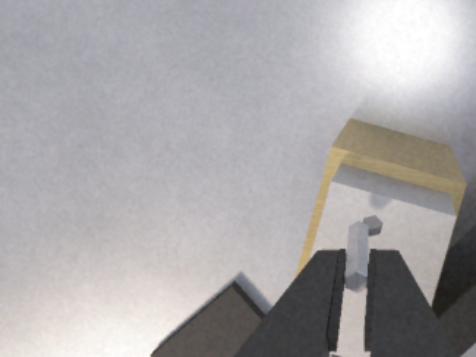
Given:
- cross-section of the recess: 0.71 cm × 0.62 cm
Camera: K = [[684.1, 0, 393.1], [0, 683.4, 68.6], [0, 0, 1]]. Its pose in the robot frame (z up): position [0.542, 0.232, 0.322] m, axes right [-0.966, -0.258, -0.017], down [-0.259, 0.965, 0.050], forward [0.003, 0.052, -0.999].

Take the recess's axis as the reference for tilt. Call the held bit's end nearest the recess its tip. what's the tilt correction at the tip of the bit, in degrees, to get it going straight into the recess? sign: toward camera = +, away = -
-8°
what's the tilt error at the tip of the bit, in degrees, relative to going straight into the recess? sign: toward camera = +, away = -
+8°
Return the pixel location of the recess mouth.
(371, 225)
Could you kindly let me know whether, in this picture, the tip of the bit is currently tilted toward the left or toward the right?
The tip is tilted toward the left.
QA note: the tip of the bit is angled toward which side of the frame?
Left
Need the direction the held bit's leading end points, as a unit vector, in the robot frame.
[0.08, -0.13, -0.99]
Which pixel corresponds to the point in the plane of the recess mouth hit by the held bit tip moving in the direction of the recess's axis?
(360, 223)
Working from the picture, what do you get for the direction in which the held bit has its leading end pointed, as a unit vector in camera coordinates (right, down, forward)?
[-0.03, -0.19, 0.98]
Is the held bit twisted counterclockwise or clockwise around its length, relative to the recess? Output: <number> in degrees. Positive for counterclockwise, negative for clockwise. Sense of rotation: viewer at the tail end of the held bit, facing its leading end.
+16
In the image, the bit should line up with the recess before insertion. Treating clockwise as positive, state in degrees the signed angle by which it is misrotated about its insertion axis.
-16°
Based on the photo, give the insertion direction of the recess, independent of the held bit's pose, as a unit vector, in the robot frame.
[0.00, 0.00, -1.00]
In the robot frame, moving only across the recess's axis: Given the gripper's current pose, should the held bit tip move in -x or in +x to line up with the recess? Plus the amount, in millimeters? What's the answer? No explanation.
-x, 3.7 mm
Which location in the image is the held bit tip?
(358, 230)
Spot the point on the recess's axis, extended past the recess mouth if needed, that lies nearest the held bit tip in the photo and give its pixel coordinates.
(370, 233)
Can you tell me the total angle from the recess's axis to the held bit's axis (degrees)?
9°
